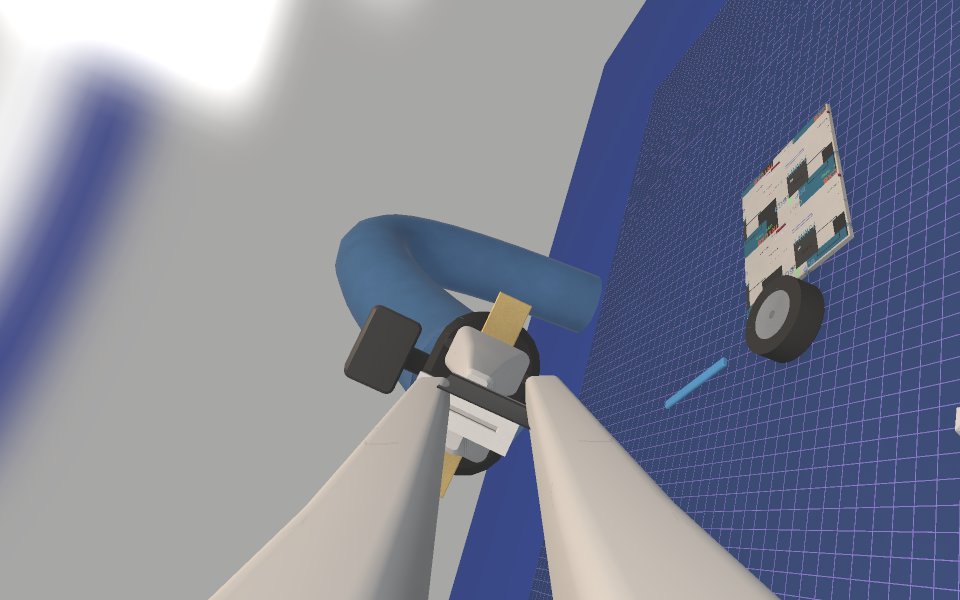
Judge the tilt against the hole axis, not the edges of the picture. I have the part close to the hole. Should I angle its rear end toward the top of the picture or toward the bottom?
Top

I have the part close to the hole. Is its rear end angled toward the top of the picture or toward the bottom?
Bottom

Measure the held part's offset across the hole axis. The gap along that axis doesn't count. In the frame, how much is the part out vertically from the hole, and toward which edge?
7.5 mm, toward the top edge

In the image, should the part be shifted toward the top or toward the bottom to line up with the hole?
Toward the bottom

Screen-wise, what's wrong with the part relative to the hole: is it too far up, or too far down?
It's too far up on the screen.

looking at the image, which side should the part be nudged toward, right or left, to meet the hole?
left

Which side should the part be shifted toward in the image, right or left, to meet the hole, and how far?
Left, 8.0 mm

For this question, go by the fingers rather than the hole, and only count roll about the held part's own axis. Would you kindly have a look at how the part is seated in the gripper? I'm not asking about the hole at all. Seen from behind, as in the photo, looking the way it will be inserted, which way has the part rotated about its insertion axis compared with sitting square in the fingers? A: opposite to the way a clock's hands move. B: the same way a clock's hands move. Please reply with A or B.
B
